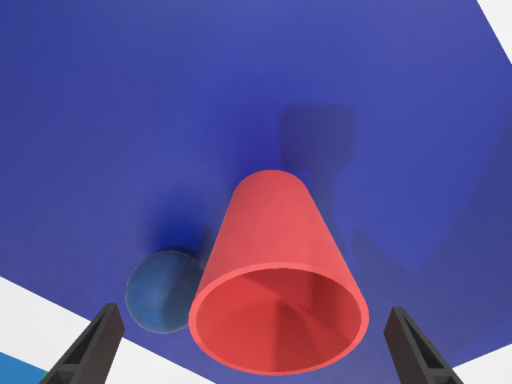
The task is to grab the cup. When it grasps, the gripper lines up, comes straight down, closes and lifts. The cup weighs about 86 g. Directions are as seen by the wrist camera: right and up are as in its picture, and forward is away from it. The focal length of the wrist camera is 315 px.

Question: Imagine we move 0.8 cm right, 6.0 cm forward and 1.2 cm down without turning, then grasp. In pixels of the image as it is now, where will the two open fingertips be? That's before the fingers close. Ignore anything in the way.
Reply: [178, 296] and [359, 298]

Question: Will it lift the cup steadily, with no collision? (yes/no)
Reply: yes

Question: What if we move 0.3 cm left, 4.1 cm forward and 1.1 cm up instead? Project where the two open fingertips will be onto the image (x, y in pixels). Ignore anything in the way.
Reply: [148, 265] and [350, 268]

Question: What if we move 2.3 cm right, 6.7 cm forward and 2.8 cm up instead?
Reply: [205, 227] and [380, 229]
